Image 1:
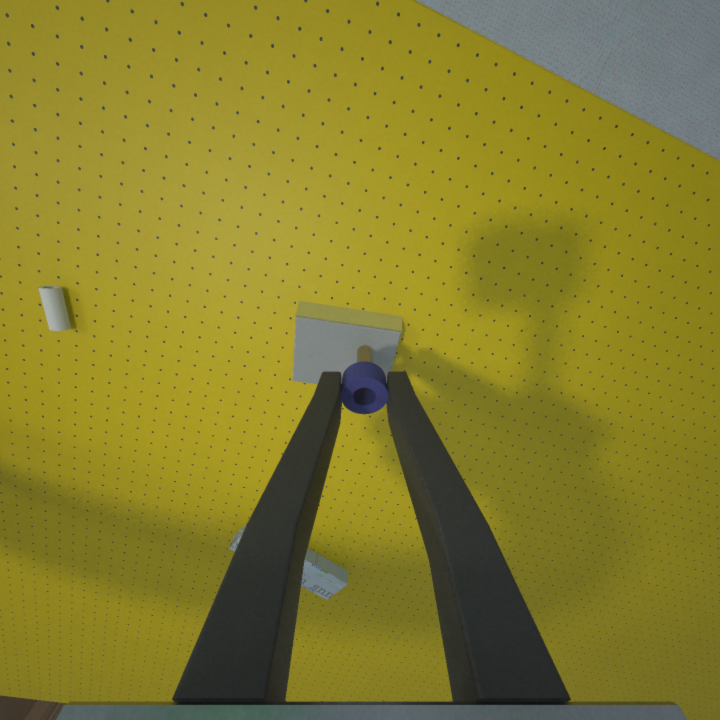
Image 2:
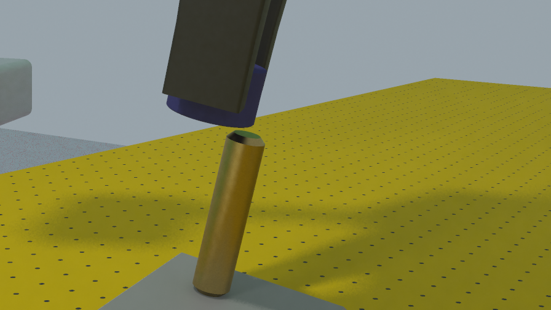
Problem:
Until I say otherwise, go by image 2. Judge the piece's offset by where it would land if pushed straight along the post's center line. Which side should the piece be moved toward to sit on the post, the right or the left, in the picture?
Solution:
right
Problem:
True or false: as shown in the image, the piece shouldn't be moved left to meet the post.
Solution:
True
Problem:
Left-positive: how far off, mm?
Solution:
10.5 mm
